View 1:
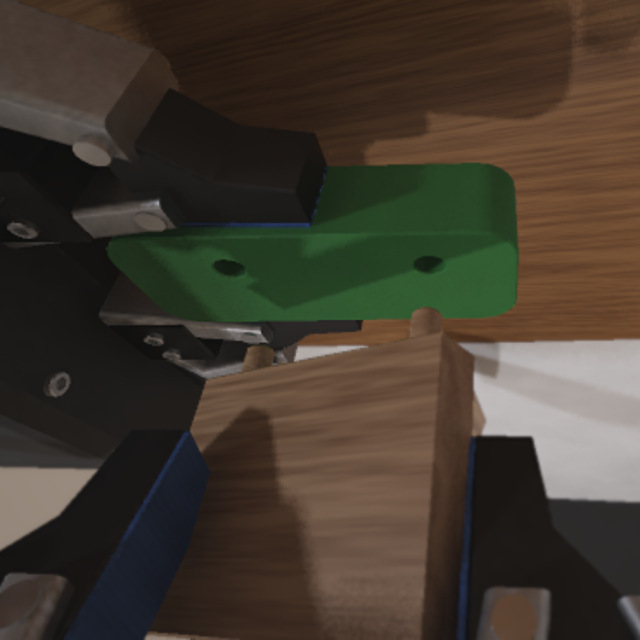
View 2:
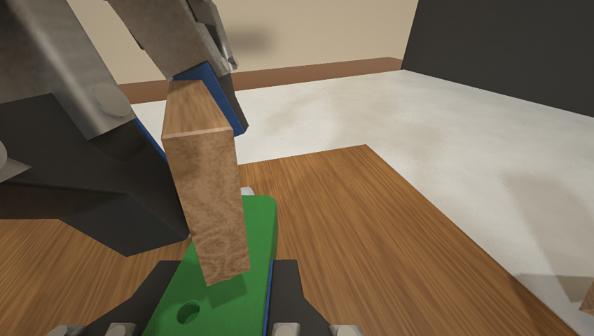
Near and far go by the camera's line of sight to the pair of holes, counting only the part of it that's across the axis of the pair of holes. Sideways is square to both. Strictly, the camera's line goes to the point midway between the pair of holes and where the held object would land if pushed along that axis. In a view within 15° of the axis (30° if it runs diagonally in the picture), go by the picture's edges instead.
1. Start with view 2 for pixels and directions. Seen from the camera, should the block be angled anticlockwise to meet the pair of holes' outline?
No
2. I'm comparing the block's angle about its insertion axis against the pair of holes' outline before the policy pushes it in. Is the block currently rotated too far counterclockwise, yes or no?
Yes.
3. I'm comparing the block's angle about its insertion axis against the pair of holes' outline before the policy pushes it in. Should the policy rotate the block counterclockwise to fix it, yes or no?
No.
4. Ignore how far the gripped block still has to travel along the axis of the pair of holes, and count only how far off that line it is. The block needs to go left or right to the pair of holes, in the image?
Left
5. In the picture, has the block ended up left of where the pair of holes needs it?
No
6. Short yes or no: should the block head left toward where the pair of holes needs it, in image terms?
Yes
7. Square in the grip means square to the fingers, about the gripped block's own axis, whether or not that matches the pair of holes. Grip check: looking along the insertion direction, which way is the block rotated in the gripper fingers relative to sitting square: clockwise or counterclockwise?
Counterclockwise
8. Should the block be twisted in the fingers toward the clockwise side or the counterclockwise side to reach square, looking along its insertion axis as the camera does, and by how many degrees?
the clockwise side, 26 degrees
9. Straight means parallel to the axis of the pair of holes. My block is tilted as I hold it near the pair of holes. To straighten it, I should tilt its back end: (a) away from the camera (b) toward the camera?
a
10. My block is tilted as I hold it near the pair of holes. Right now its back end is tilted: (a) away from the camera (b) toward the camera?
b
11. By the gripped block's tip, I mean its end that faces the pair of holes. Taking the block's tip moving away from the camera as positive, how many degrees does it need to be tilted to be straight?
-2°
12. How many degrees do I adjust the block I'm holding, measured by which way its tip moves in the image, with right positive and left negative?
2°
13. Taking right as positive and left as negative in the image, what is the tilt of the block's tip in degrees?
-2°
